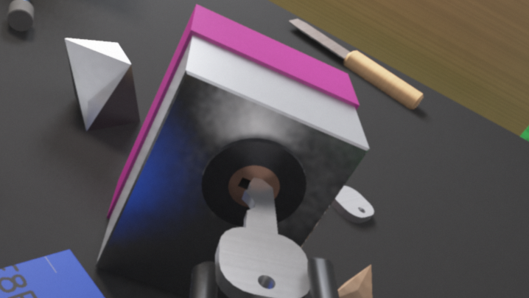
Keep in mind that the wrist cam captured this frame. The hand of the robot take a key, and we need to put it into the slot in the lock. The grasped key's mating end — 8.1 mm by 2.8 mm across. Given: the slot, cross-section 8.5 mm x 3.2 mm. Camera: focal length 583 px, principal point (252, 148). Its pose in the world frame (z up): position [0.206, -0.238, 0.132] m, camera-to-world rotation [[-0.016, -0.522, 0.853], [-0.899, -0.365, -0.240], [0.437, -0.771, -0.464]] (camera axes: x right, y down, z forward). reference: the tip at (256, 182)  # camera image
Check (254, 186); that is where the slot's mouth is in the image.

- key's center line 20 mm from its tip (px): (259, 229)
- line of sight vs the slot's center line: 35.3 deg
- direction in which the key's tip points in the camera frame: [-0.04, -0.53, 0.85]
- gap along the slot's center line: 0.2 mm
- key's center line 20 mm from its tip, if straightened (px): (258, 229)
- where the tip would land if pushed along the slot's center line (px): (256, 181)
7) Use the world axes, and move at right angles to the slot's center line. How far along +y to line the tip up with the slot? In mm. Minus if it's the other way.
-0.1
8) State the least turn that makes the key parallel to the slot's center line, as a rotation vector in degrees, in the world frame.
[0, 0, -1]
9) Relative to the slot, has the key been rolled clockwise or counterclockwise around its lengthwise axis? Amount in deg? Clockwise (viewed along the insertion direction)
9.1 deg counterclockwise
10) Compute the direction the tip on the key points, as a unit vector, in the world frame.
[1.00, 0.02, 0.00]
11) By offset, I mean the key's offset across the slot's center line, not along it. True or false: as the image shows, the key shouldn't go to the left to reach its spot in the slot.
False
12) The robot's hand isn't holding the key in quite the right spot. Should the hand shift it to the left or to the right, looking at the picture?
It should shift it to the left.
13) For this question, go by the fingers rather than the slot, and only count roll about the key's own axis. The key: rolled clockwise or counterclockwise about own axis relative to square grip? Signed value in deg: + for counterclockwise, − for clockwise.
-19.2
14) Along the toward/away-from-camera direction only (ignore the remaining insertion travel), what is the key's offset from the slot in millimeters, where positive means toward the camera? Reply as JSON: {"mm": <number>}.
{"mm": 1.6}
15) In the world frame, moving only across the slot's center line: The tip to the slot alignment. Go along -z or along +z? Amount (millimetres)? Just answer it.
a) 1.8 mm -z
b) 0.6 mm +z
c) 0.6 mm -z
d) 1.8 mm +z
a
